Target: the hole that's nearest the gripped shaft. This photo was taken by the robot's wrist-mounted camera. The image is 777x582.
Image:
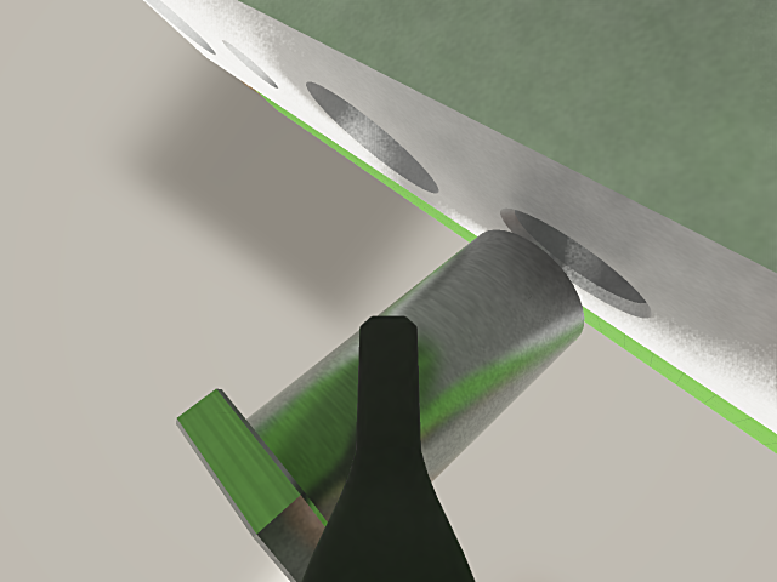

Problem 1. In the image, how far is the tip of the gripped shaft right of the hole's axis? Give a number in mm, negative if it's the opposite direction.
-3.5

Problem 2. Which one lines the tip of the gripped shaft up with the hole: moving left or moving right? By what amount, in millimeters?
right, 3.5 mm

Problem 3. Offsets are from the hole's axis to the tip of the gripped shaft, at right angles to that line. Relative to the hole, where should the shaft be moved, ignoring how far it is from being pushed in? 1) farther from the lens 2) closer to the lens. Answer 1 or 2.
2

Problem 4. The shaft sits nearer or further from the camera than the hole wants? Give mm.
Further, 6.9 mm.

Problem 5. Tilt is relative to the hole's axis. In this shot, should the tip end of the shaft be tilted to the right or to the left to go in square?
It should be tilted to the left.

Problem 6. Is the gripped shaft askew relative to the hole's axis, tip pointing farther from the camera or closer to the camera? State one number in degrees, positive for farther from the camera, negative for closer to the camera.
26.4
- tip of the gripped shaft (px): [523, 289]
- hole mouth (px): [571, 263]
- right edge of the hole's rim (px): [638, 311]
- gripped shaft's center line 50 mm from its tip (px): [291, 493]
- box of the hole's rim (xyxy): [508, 214, 641, 311]
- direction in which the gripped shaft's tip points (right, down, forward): [0.74, -0.57, 0.36]
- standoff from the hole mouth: 7.1 mm
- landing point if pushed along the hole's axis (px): [549, 257]
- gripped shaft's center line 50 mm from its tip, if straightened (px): [346, 510]
